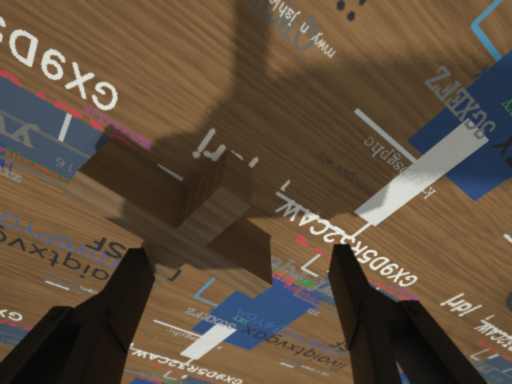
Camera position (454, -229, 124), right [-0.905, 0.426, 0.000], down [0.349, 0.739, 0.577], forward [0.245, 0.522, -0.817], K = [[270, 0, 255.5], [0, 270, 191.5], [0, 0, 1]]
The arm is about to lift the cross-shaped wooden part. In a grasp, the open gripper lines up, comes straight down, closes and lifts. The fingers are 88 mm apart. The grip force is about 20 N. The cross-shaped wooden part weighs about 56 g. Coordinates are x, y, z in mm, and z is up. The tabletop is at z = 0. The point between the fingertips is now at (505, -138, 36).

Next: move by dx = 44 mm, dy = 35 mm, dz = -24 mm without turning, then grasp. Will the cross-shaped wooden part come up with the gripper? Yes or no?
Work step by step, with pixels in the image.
Open fingertips: (140, 285) and (272, 283)
Their height above the table: 13 mm
Way in: clear.
Between the pads: nothing. They close 3 mm to the side of it.
Answer: No

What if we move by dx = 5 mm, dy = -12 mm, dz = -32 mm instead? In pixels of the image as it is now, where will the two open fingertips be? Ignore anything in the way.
(148, 209) and (303, 205)

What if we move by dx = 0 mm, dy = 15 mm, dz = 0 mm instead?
(168, 281) and (338, 278)

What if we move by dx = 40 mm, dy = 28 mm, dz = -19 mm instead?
(136, 284) and (275, 282)
